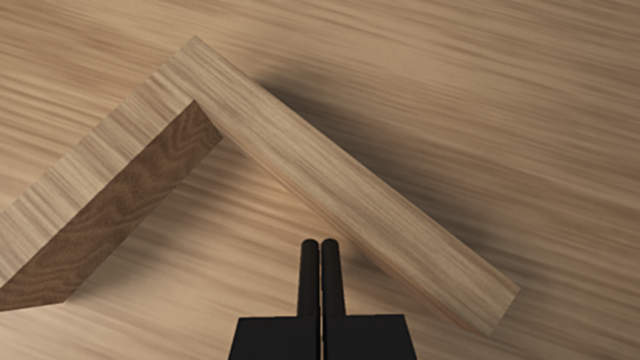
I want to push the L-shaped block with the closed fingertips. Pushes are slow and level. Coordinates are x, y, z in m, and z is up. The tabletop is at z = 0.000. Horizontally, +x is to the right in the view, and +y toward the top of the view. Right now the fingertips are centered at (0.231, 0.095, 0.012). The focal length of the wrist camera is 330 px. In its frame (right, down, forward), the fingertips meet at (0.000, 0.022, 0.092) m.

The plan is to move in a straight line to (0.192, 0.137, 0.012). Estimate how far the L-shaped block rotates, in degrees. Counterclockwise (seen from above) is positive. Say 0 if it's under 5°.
0
